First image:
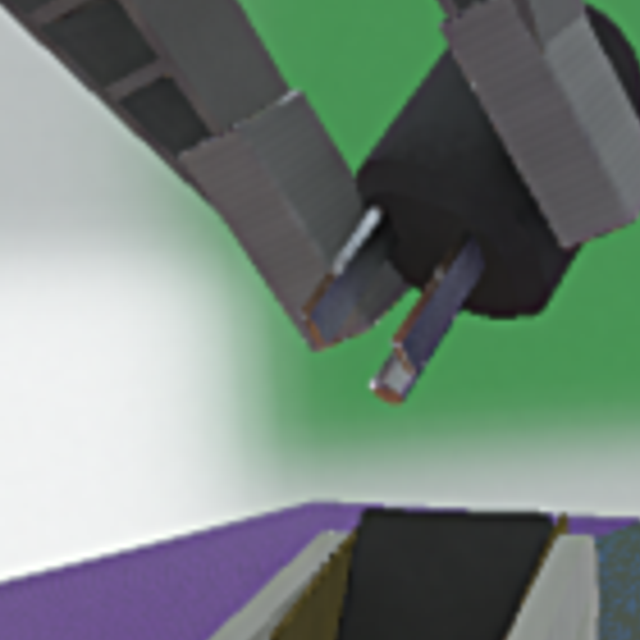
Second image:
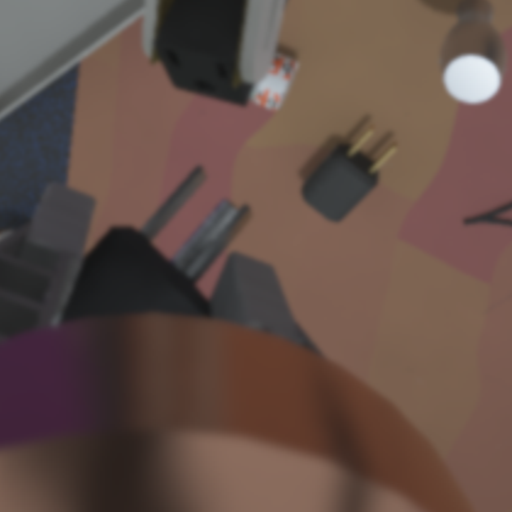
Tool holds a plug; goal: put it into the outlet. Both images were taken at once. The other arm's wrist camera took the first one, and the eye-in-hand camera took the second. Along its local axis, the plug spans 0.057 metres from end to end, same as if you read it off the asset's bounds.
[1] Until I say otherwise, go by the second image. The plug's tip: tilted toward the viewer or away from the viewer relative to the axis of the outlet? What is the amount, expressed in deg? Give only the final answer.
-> toward, 7°
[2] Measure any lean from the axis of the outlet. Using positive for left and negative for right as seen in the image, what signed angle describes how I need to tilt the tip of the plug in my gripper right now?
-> 19°
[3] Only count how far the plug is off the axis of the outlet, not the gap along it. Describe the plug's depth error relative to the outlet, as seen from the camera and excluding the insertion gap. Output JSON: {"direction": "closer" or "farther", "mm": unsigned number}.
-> {"direction": "closer", "mm": 3.8}
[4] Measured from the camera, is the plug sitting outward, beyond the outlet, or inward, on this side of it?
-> Inward
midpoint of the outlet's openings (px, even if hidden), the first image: (473,553)
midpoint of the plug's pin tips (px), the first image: (370,370)
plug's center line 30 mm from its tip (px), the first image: (485,195)
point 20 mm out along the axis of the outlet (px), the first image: (495,401)
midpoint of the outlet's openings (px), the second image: (200,75)
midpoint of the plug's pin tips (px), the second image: (229,196)
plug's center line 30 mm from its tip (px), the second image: (132,308)
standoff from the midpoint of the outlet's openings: 25.2 mm
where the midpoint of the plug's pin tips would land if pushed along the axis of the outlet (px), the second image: (267,95)
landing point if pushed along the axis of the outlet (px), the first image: (332,557)
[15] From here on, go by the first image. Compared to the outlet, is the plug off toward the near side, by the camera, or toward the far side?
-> Toward the far side, 6.5 mm.
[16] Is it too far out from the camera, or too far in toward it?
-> Too far out from the camera, 6.5 mm.
